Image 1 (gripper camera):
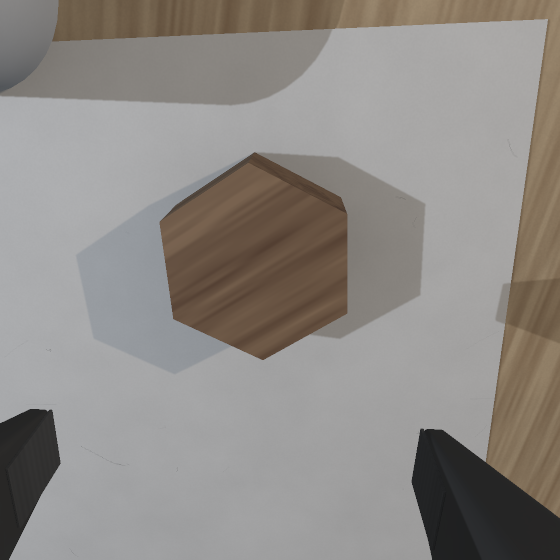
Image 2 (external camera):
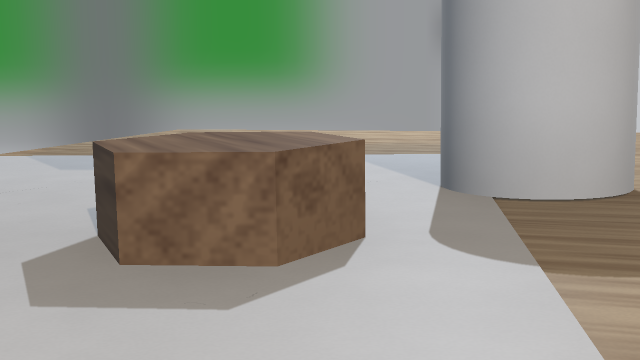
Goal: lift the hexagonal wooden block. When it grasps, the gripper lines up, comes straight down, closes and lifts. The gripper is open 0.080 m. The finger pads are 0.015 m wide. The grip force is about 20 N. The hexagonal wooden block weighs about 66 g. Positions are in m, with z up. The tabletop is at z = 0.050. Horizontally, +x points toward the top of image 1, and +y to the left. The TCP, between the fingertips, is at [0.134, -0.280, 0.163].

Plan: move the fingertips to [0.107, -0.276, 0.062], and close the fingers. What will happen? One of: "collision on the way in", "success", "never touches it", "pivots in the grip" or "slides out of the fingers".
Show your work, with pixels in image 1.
Open fingertips: [162, 333] and [347, 342]
Their height above the table: 0.012 m
Way in: clear.
The fingers overlap it by 0.016 m from their tips.
They meet a corner or a slope.
That's too steep for friction to hold.
Answer: slides out of the fingers

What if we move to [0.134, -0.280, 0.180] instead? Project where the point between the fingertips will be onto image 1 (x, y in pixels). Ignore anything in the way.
[225, 505]

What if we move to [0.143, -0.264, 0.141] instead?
[183, 358]

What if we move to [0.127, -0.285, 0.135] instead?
[265, 399]

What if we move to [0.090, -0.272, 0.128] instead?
[227, 484]
